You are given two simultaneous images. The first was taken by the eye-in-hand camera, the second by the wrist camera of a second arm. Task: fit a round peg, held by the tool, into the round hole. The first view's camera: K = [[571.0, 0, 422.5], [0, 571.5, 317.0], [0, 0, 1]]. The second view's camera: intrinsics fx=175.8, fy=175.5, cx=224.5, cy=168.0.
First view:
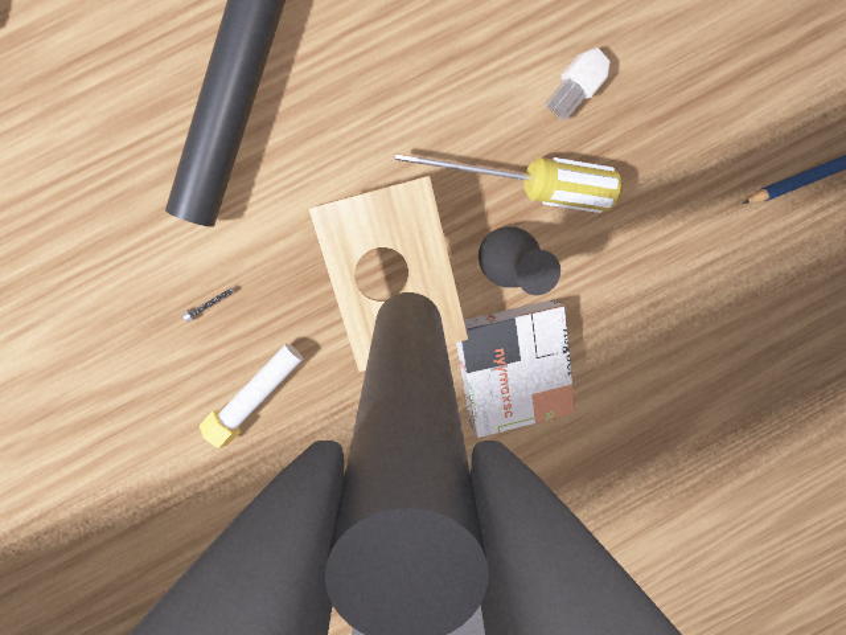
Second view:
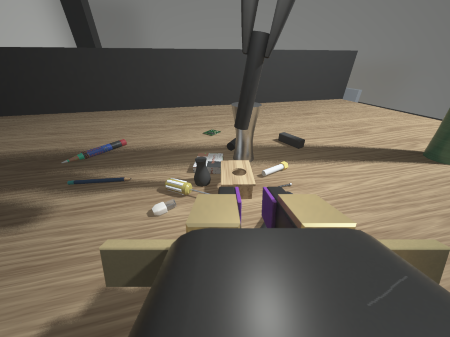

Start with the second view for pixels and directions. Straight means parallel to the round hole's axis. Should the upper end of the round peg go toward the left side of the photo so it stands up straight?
Yes
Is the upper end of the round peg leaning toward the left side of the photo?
No
